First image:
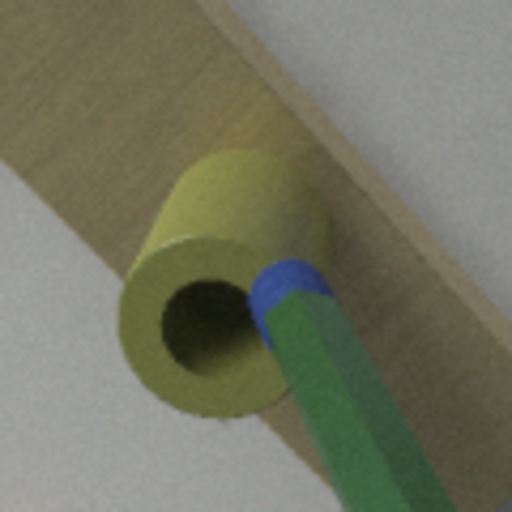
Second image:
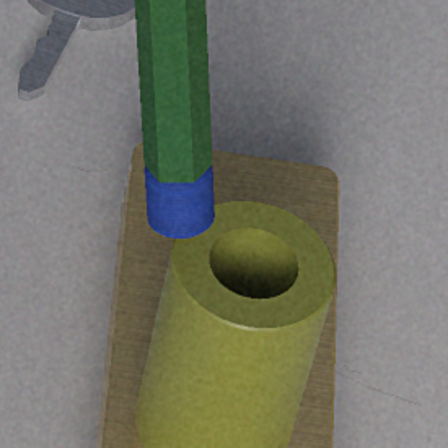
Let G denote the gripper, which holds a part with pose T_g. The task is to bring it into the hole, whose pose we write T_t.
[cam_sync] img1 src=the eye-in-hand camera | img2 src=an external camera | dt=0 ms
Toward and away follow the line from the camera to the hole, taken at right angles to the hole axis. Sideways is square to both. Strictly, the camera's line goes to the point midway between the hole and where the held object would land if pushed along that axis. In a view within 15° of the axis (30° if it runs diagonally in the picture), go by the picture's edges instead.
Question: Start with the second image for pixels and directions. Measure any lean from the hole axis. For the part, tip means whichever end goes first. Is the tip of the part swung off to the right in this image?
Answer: Yes.

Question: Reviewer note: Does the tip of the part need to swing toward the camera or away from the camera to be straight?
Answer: The tip needs to swing 8° away from the camera.

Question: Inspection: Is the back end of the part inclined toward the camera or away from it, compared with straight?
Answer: The back end is inclined 8° away from the camera.

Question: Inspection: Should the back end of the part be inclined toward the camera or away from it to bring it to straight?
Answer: The back end should be inclined 8° toward the camera.

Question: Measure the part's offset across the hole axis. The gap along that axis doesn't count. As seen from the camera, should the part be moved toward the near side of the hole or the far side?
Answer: near

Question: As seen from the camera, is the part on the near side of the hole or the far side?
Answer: far

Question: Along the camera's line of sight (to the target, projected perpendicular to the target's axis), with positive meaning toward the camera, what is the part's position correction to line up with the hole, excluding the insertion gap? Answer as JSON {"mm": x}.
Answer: {"mm": 0.7}

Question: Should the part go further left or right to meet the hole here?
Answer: right
